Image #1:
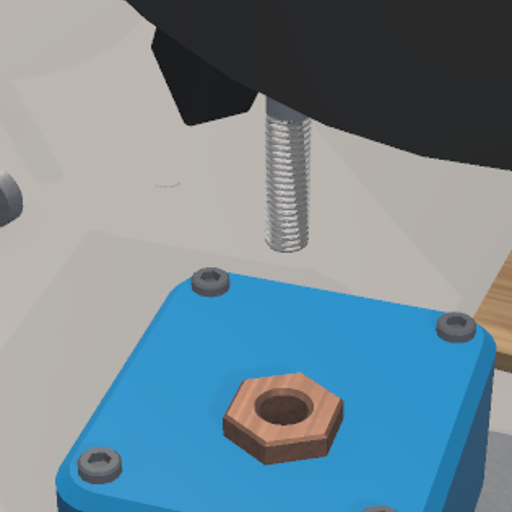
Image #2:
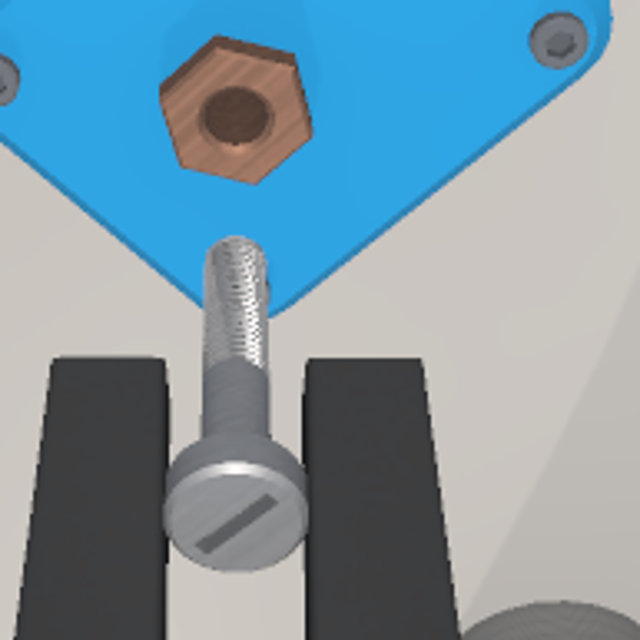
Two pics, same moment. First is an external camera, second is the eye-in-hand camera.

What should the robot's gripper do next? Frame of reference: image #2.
It's lined up and straight, so slide it straight in.
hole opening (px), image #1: (283, 406)
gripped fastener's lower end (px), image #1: (286, 241)
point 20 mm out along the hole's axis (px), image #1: (286, 264)
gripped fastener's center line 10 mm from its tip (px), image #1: (287, 162)
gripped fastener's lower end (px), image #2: (235, 260)
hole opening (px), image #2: (236, 120)
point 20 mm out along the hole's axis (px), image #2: (236, 238)
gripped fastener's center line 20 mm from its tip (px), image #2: (235, 416)
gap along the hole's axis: 23 mm
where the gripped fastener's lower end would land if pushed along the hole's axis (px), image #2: (235, 121)
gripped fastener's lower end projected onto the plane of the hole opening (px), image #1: (284, 406)
